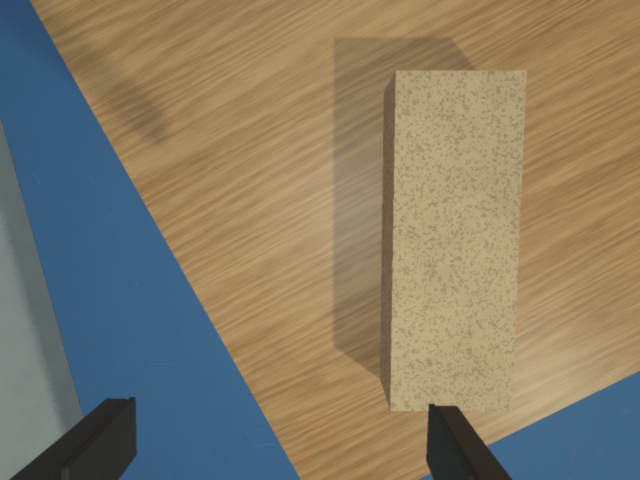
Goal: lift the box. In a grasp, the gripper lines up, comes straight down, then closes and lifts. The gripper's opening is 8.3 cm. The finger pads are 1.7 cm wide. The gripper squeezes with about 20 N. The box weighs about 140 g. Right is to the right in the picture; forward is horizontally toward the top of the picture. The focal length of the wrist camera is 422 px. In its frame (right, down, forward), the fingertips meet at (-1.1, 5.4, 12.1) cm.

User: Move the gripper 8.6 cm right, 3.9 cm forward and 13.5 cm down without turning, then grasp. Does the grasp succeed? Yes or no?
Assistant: Yes

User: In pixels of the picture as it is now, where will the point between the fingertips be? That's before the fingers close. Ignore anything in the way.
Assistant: (447, 244)
